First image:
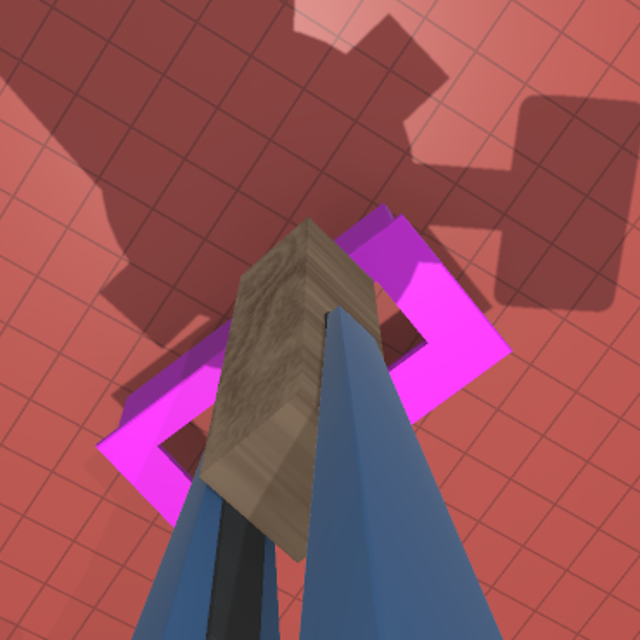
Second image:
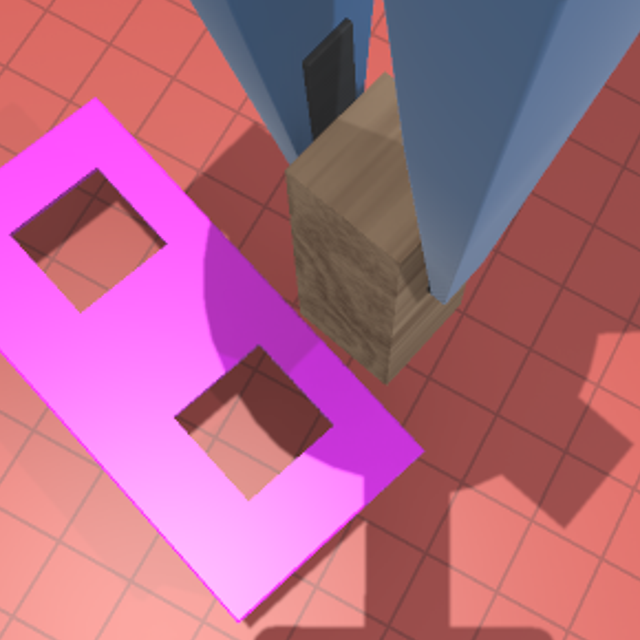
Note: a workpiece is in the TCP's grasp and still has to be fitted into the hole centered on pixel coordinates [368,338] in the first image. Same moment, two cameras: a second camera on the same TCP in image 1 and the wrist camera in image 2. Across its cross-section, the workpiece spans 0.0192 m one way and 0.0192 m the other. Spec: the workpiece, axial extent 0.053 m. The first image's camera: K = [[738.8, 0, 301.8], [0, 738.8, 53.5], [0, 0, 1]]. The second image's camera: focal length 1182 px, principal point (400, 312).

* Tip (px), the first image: (307, 277)
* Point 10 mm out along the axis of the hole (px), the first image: (374, 363)
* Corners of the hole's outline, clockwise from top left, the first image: (308, 332), (376, 281), (428, 343), (360, 393)
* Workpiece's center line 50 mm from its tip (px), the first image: (300, 462)
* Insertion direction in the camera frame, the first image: [-0.05, -0.17, 0.99]
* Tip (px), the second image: (380, 308)
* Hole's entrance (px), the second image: (254, 421)
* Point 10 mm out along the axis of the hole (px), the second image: (253, 409)
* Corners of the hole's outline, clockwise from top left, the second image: (172, 417), (259, 343), (334, 425), (248, 501)
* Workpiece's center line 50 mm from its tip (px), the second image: (391, 176)
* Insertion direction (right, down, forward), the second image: [-0.10, 0.28, 0.96]
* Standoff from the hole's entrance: 14.4 mm
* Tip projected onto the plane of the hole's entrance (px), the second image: (374, 331)
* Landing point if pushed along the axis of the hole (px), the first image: (303, 247)
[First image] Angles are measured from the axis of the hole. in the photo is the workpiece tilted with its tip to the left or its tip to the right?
right
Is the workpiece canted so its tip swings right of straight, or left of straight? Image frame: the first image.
Right
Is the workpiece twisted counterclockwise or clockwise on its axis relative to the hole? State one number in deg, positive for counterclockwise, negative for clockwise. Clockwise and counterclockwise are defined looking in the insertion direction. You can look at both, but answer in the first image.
6
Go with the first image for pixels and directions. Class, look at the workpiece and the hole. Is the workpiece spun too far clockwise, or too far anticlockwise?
anticlockwise
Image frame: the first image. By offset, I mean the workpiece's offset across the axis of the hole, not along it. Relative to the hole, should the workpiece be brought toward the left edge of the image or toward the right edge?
It should be brought toward the right edge.
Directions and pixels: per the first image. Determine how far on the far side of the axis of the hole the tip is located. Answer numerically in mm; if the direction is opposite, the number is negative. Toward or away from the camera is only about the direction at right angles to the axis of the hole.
-24.7
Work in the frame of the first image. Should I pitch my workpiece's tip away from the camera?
Yes.
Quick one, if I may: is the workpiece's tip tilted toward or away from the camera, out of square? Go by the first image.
Toward
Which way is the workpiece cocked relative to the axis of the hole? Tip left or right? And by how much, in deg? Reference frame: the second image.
Right, 3 degrees
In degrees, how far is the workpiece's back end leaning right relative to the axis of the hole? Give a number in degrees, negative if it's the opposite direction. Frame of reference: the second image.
-3
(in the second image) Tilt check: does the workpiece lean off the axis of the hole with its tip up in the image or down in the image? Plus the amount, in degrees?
Down, 4 degrees
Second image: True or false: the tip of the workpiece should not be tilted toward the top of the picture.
False
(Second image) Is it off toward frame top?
Yes
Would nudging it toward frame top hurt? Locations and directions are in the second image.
Yes
